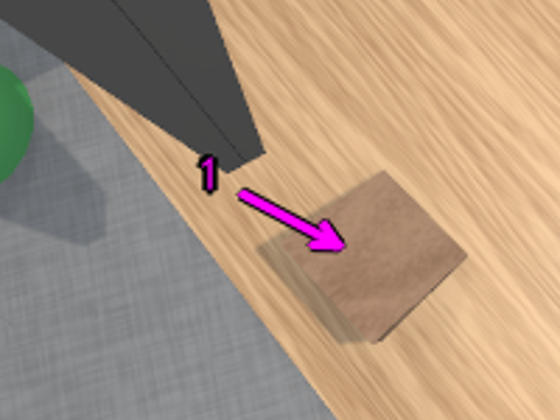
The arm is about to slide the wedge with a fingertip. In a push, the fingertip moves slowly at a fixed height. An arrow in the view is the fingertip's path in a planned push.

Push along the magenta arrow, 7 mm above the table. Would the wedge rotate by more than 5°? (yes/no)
no
